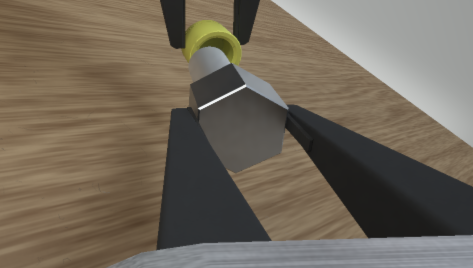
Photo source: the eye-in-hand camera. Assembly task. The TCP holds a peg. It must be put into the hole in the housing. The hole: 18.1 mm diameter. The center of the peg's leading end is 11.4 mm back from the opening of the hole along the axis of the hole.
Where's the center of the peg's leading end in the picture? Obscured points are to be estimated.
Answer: (207, 64)
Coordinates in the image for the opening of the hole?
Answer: (215, 56)
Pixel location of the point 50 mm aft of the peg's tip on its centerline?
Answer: (228, 107)
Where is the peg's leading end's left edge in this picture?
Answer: (191, 63)
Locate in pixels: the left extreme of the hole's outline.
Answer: (197, 56)
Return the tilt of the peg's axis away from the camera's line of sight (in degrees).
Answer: 21°
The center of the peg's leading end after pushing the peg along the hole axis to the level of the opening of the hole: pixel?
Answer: (201, 56)
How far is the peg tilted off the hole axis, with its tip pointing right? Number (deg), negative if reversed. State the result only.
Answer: +4
